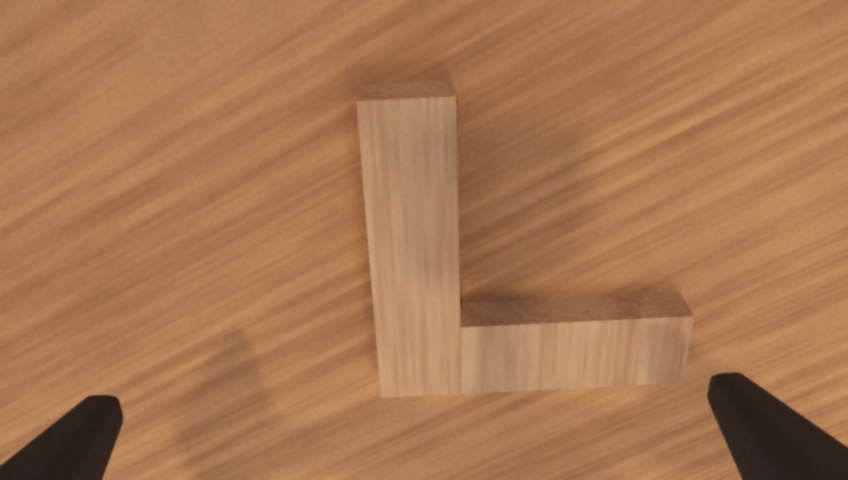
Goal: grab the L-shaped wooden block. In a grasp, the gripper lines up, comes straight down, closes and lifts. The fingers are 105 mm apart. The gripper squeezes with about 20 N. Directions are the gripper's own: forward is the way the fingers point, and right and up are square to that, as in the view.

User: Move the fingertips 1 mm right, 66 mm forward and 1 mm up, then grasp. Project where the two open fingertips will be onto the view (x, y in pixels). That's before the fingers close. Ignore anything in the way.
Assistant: (203, 227) and (623, 214)

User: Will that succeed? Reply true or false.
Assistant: true

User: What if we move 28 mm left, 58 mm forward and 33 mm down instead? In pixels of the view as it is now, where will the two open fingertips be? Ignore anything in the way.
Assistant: (104, 358) and (507, 344)

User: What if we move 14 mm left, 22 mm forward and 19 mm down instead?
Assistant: (105, 411) and (597, 393)

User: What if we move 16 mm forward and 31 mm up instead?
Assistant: (112, 214) and (705, 195)

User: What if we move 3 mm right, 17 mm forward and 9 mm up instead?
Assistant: (151, 313) and (700, 295)

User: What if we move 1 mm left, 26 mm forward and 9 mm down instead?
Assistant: (163, 357) and (658, 340)
